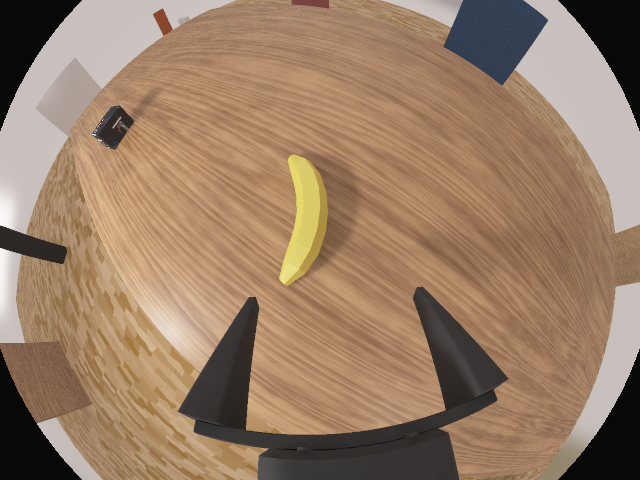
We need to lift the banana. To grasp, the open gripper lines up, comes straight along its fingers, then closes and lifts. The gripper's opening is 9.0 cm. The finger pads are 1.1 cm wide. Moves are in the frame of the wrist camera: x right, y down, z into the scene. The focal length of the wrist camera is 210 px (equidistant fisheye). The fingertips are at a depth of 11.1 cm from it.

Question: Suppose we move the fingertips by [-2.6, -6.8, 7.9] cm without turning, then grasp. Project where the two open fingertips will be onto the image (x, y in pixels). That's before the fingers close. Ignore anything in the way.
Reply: [255, 204] and [351, 199]

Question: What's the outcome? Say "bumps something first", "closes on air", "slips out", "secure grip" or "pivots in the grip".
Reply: secure grip

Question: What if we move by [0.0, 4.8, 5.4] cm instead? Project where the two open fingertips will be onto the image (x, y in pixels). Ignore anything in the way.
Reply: [279, 336] and [383, 330]

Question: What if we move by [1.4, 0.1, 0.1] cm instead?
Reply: [282, 304] and [433, 292]
